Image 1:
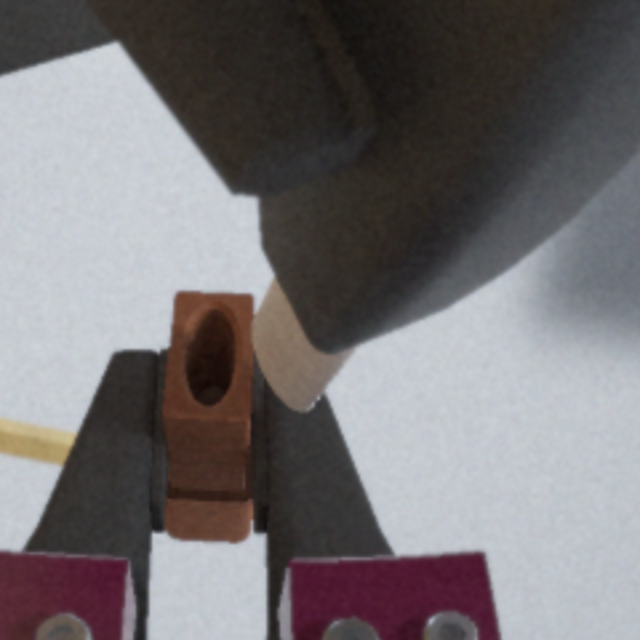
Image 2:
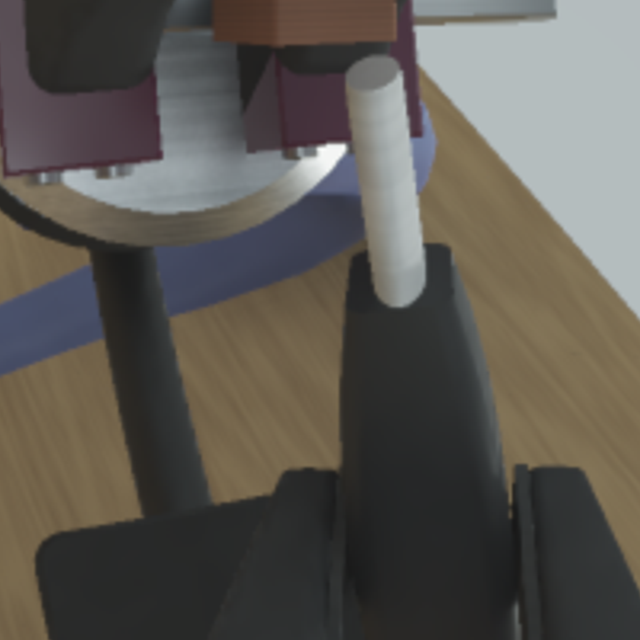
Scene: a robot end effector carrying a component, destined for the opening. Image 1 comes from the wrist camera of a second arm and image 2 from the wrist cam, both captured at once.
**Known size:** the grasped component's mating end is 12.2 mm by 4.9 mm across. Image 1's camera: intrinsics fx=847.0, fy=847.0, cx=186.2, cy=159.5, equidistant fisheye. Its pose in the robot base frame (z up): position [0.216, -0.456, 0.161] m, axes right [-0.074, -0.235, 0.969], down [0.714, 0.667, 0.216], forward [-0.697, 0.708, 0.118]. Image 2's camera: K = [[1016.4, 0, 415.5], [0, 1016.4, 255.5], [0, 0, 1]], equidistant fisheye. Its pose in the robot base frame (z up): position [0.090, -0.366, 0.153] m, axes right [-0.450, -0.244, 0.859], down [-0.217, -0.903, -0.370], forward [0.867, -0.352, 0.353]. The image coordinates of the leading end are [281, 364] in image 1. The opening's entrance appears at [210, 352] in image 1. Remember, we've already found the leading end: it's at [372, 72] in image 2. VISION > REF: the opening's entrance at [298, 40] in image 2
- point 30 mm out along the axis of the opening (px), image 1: [209, 168]
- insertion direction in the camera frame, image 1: [0.02, 0.70, 0.71]
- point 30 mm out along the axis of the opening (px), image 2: [312, 397]
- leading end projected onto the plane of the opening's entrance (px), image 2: [372, 35]
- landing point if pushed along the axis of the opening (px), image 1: [279, 378]
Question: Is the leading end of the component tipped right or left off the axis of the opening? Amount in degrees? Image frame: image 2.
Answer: 6.6 degrees left
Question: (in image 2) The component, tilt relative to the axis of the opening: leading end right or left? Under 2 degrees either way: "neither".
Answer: left
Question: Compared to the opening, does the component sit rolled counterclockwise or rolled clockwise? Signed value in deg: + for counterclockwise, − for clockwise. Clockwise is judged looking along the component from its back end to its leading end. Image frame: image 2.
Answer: 27.4
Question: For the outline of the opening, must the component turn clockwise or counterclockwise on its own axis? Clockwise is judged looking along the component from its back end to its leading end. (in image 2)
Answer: clockwise
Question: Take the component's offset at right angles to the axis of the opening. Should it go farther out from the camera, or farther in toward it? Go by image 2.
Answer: Farther in toward the camera, 5.7 mm.
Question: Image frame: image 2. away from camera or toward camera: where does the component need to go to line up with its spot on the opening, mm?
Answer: toward camera, 5.7 mm
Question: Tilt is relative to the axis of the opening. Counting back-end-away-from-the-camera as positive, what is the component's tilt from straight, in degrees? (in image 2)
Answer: 10.4 degrees
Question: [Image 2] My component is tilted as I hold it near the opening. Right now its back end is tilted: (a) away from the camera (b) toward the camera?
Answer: a
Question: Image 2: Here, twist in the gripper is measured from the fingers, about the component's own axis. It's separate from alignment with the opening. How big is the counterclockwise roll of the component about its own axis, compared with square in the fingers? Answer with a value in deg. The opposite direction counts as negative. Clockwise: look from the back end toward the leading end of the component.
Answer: -0.5
